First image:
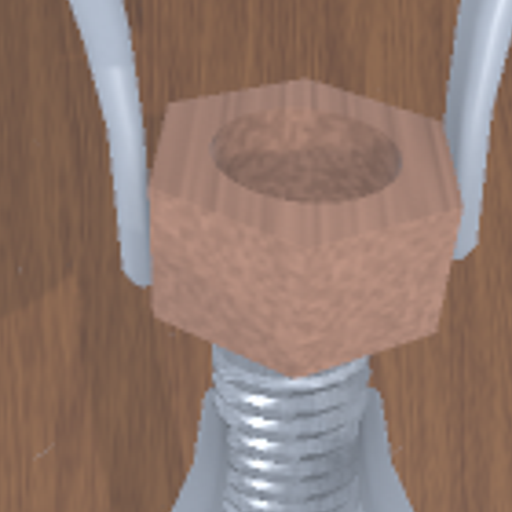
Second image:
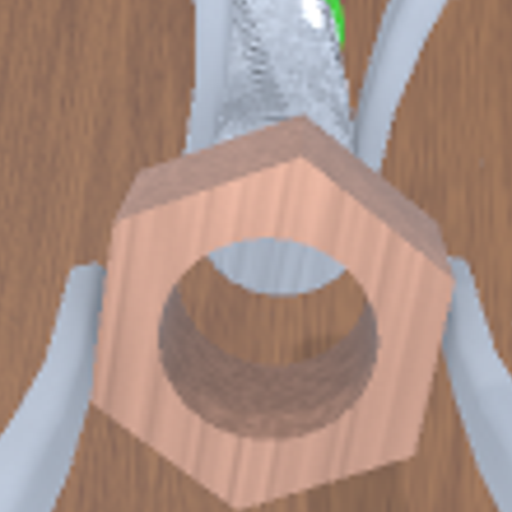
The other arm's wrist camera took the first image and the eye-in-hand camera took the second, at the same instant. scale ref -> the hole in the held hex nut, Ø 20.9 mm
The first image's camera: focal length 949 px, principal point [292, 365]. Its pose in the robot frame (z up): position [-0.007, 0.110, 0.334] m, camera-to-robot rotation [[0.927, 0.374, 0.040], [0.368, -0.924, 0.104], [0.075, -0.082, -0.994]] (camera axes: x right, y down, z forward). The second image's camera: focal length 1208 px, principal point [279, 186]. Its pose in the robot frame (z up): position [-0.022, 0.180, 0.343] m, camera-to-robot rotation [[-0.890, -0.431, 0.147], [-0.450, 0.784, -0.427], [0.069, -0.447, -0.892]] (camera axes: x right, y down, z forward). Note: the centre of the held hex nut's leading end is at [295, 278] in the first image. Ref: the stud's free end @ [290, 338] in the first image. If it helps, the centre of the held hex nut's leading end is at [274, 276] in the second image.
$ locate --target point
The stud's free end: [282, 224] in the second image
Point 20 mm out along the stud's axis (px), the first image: [290, 182]
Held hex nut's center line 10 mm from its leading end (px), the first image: [301, 207]
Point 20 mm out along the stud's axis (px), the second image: [286, 320]
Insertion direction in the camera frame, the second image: [-0.02, -0.44, 0.90]
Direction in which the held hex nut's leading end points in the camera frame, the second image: [0.03, -0.29, 0.96]
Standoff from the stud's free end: 6.4 mm
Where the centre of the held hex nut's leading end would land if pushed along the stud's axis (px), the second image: [273, 248]
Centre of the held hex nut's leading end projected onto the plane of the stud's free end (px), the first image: [295, 324]

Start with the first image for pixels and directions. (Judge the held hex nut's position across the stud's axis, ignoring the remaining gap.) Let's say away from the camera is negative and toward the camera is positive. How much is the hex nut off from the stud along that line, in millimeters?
-3.2 mm

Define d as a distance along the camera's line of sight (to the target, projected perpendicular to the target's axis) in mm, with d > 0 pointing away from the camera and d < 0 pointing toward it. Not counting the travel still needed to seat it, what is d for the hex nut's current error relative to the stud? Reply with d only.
3.2

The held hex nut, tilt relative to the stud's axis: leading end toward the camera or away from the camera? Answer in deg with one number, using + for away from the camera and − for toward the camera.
8.4

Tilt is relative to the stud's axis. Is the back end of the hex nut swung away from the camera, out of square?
No

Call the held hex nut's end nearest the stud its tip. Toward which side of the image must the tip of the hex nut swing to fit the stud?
Right

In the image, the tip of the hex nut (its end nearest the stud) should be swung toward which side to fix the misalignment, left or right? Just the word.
right

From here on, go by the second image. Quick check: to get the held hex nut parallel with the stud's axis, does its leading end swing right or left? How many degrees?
2.3 degrees left

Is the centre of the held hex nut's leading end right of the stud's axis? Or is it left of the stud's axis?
Left

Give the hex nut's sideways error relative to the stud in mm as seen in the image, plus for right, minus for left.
-1.2 mm
